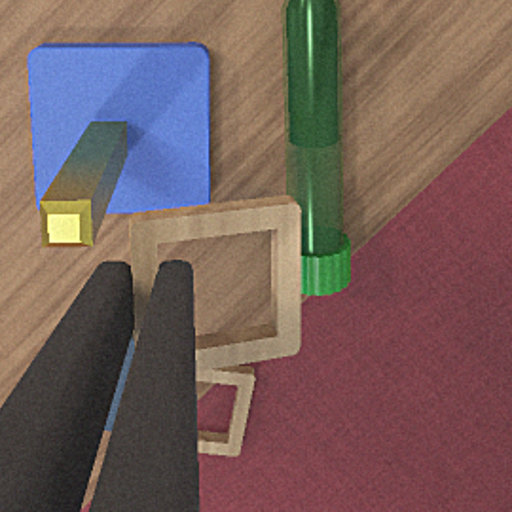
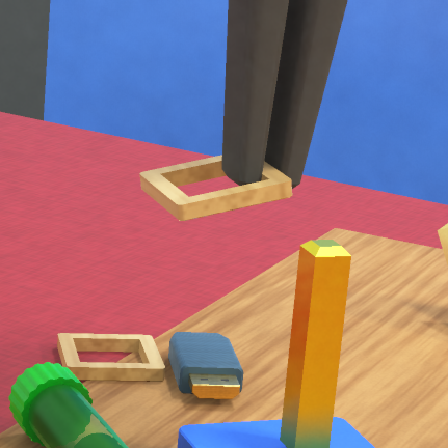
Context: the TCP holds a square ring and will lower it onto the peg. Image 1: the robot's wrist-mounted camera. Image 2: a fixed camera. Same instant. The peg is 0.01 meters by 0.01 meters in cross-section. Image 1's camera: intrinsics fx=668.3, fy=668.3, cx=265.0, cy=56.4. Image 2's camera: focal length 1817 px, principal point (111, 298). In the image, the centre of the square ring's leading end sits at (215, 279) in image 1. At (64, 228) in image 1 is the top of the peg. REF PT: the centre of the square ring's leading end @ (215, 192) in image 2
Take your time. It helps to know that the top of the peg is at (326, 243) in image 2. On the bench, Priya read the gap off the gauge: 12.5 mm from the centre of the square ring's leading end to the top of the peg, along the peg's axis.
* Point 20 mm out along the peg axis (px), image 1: (37, 281)
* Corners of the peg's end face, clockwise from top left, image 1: (47, 214), (78, 214), (80, 242), (49, 243)
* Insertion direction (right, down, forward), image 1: [-0.07, -0.19, 0.98]
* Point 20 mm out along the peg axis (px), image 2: (334, 167)
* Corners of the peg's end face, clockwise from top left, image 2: (311, 239), (332, 239), (341, 246), (320, 246)
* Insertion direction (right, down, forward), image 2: [-0.07, 0.95, 0.32]
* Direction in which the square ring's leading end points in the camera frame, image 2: [0.12, 0.92, 0.37]
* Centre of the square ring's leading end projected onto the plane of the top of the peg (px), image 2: (211, 240)
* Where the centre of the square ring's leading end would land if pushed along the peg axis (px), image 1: (215, 247)
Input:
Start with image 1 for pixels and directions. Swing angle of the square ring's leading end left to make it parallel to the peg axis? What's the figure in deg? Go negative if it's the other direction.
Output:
-11
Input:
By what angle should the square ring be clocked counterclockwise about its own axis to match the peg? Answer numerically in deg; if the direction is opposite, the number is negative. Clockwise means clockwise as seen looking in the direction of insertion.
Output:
-1
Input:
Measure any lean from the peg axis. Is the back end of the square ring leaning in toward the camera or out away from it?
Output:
toward
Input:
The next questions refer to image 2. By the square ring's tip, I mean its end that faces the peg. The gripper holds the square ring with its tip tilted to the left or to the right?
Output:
The tip is tilted to the right.
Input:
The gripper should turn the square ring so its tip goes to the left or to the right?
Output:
So the tip goes to the left.
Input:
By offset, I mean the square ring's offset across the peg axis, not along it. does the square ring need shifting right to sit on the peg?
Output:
yes
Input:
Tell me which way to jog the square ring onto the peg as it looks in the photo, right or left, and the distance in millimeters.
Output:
Right, 29 millimeters
